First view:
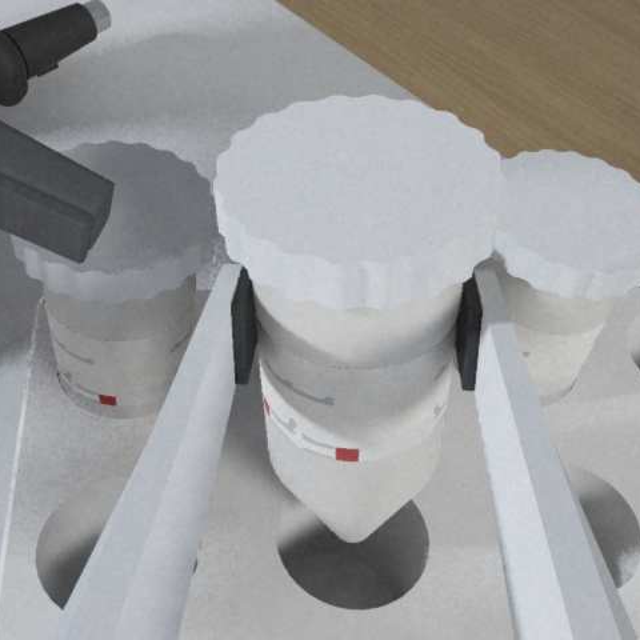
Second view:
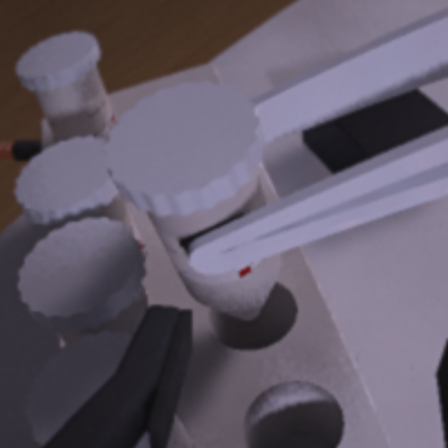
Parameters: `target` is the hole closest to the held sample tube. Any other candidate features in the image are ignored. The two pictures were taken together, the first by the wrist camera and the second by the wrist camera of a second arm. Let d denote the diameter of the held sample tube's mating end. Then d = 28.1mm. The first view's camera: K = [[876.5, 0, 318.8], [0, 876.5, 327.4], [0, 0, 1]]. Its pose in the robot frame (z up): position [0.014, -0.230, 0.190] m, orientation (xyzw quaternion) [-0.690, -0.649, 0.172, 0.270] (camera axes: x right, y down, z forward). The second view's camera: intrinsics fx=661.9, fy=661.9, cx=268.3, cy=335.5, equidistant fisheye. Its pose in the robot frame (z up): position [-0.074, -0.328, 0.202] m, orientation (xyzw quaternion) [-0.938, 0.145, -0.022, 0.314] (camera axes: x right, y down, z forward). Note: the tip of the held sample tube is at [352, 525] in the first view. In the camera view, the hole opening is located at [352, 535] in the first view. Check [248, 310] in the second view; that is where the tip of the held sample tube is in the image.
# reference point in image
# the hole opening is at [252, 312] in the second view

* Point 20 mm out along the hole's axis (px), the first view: [368, 477]
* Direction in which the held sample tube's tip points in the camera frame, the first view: [0.02, 0.71, 0.71]

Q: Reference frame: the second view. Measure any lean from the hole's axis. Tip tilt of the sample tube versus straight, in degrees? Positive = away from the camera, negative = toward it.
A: +7°

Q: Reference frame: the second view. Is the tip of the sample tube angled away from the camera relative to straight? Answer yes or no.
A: yes
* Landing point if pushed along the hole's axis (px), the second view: [249, 314]
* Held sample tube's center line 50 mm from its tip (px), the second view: [210, 212]

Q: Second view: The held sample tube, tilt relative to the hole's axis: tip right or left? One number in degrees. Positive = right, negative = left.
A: 3

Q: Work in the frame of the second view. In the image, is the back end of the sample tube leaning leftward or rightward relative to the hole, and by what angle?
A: Leftward, 3°
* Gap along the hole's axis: 2.0 mm
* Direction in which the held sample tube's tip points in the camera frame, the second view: [0.17, 0.46, 0.87]
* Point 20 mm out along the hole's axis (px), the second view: [241, 271]
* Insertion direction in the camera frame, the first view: [-0.10, 0.66, 0.74]
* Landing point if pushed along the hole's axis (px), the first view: [351, 530]

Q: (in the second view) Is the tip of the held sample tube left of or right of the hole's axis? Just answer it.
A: Left
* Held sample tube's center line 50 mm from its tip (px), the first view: [355, 334]

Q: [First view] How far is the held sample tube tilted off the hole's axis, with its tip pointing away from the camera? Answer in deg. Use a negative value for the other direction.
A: -1
